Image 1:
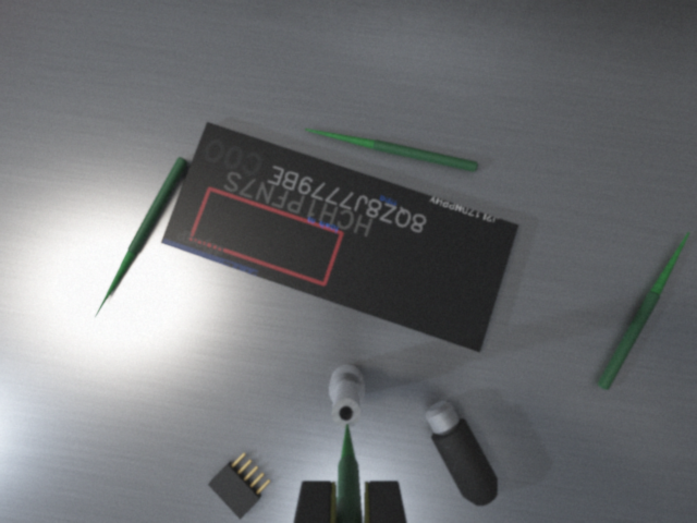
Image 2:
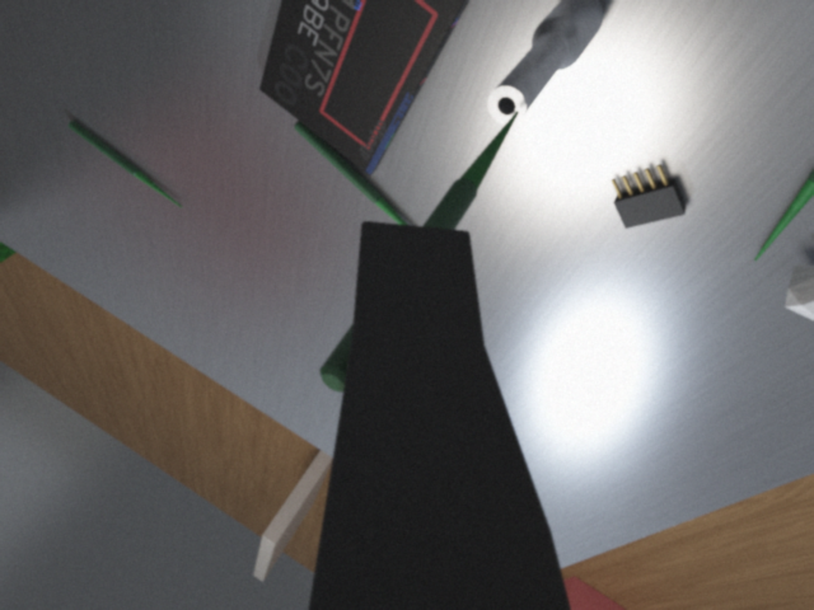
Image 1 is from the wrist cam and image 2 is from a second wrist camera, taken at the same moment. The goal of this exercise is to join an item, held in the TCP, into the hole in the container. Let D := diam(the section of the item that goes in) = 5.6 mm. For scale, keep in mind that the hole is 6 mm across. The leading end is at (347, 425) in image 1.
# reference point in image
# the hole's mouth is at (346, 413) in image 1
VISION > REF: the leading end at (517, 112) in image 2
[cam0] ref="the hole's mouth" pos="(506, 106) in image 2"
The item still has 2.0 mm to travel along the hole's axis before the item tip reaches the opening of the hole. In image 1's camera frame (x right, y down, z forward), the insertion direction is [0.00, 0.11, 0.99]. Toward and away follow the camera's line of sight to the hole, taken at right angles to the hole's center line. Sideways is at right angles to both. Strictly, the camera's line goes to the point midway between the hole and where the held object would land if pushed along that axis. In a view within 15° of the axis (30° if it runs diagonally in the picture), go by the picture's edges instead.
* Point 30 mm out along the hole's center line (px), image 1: (345, 433)
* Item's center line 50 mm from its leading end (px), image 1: (348, 474)
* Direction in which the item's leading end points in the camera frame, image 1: [-0.01, 0.07, 1.00]
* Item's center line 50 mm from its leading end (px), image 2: (455, 203)
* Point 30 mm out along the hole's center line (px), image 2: (467, 153)
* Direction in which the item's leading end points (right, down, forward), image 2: [0.42, -0.65, 0.64]
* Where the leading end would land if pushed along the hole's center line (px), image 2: (519, 109)
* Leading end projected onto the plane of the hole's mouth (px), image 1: (347, 423)
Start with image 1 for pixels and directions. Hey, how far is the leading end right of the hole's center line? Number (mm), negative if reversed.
0.5
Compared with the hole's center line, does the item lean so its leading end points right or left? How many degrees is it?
Left, 1°
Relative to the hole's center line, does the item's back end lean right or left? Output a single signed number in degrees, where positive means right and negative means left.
1
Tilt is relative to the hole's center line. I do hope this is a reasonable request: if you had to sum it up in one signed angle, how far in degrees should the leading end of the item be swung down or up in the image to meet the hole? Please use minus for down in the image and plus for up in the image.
-2°
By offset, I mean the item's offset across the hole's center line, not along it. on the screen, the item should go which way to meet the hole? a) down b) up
b
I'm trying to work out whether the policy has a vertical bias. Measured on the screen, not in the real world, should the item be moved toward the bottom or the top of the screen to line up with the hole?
Top
